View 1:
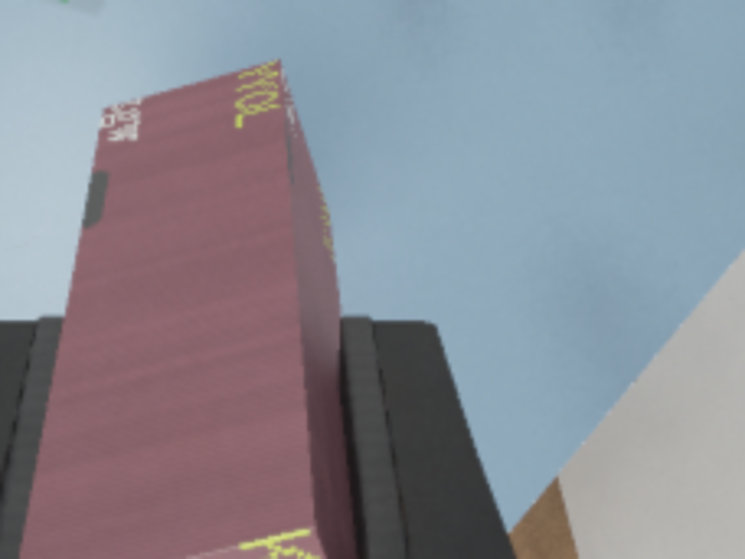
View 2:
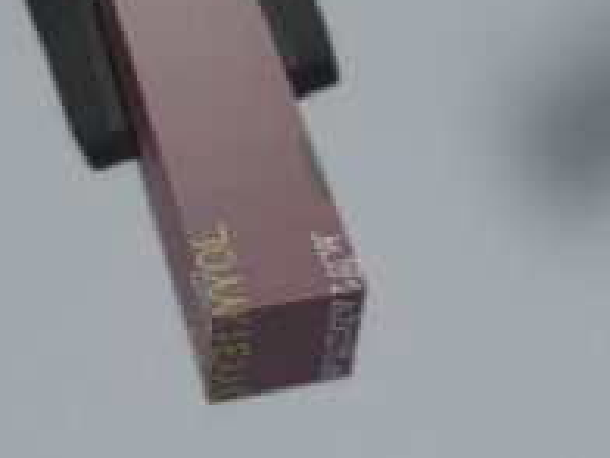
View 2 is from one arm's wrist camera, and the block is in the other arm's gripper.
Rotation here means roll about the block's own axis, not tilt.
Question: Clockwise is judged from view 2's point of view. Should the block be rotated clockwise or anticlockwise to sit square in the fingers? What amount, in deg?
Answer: Anticlockwise, 17 deg
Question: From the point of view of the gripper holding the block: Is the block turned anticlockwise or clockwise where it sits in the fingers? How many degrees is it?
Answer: Anticlockwise, 17 deg
